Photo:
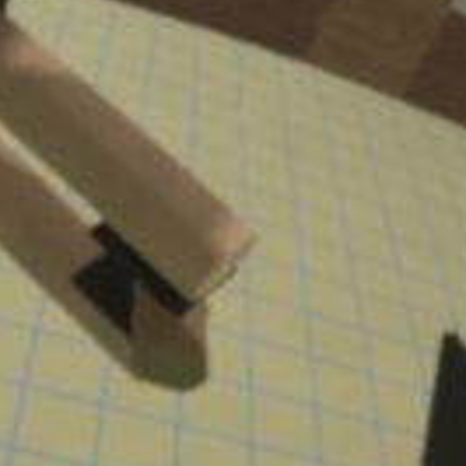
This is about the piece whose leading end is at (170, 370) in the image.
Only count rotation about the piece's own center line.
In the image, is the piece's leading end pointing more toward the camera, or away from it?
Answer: toward

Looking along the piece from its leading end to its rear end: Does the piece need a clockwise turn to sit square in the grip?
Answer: no

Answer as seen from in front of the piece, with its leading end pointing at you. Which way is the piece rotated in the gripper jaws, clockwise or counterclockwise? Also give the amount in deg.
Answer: 10° clockwise
